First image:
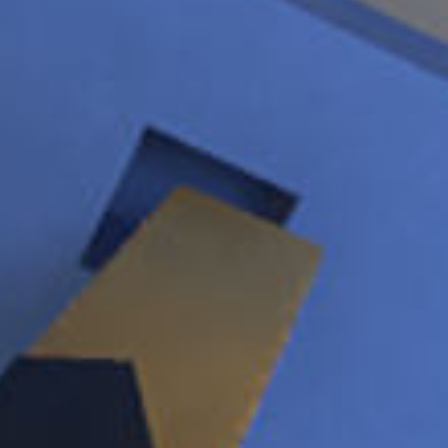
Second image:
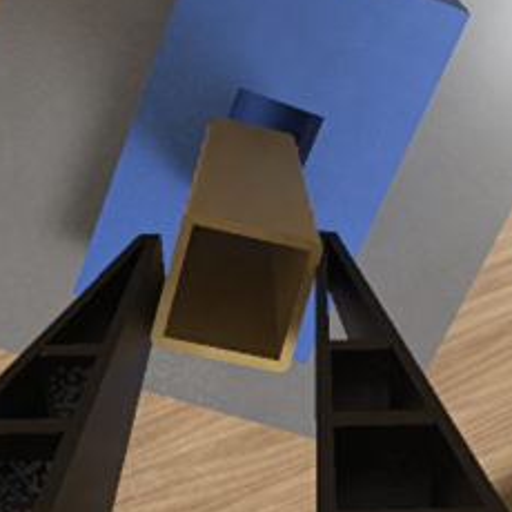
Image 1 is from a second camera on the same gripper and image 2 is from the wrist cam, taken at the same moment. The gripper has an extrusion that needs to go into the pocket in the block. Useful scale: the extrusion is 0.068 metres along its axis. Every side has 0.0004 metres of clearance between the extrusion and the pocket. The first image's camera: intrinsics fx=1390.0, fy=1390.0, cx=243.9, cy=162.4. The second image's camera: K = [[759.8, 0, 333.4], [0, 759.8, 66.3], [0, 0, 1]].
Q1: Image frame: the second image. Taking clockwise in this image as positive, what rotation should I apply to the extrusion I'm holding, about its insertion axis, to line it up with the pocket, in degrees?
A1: +6°
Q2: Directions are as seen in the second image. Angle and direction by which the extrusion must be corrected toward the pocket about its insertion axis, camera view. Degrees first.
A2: 6° clockwise
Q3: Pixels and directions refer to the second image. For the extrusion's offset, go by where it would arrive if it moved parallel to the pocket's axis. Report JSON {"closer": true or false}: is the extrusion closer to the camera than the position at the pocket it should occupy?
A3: {"closer": false}
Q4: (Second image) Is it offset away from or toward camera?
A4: Away
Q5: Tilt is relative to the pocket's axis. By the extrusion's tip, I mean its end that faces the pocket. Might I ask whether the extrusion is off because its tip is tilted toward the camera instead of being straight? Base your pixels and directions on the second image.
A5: No
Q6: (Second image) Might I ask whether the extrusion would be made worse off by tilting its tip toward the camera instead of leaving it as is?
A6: No
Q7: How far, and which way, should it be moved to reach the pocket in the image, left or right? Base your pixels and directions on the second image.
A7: 4.7 mm right
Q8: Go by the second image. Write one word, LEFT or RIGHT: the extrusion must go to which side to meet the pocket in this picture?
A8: RIGHT
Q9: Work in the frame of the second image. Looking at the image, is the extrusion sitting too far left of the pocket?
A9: Yes
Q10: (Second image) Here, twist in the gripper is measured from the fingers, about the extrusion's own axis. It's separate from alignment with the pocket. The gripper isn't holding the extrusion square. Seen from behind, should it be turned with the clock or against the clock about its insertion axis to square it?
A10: It should be turned against the clock.
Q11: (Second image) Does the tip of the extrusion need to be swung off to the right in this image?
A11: Yes.
